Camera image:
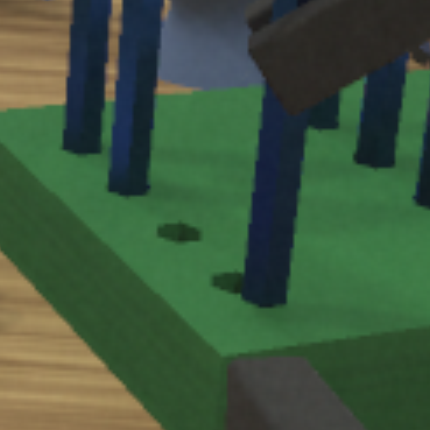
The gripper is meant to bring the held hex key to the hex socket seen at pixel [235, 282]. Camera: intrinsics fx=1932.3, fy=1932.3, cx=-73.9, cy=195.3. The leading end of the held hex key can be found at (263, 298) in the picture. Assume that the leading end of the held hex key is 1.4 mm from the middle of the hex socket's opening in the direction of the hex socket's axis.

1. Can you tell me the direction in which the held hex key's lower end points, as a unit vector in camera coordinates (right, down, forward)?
[-0.03, 0.92, 0.39]
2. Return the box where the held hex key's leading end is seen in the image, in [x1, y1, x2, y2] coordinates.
[240, 288, 286, 309]
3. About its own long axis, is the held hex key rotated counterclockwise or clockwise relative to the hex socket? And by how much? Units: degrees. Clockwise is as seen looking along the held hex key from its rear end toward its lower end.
Hard to tell from this view: probably between 25.0° clockwise and 7.0° counterclockwise. I'd look again from closer, or from another side.
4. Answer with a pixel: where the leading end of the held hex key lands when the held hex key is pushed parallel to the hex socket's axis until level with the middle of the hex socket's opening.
(262, 308)
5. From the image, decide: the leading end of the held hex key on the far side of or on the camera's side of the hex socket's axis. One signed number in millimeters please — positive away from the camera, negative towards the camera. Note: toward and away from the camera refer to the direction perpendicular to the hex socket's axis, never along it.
-6.8
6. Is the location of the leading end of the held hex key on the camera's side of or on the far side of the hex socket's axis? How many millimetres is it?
6.8 mm to the camera's side
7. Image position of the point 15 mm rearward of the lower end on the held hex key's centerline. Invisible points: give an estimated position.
(276, 193)
